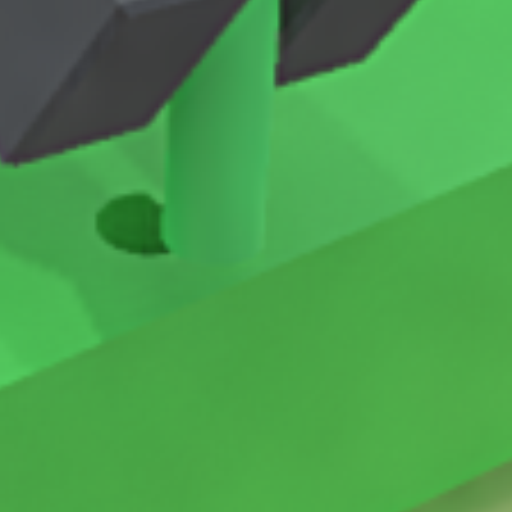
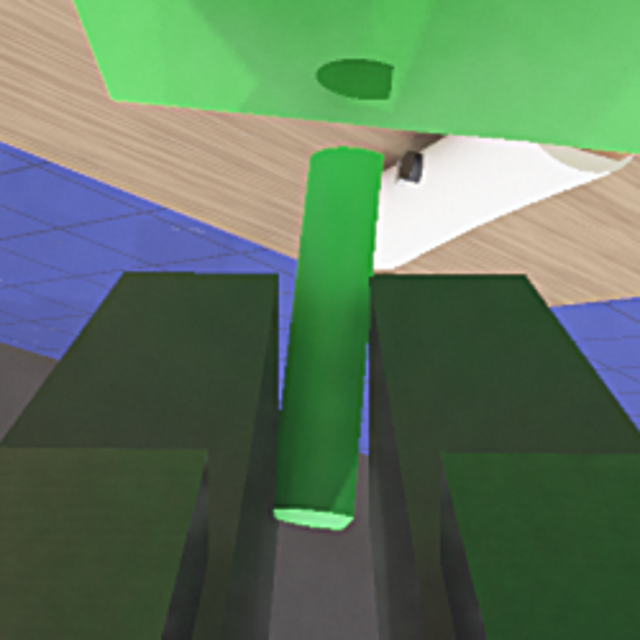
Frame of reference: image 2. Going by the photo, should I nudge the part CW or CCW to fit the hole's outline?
Nudge it 7° CCW.
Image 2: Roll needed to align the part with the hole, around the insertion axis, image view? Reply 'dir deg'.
ccw 7
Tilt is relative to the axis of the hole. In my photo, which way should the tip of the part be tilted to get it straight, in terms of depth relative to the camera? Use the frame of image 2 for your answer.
Toward the camera
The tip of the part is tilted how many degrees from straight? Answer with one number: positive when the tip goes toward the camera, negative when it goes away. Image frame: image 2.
-3°
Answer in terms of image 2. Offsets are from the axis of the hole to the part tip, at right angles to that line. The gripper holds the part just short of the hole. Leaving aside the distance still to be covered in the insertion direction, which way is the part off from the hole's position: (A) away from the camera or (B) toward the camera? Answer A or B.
A
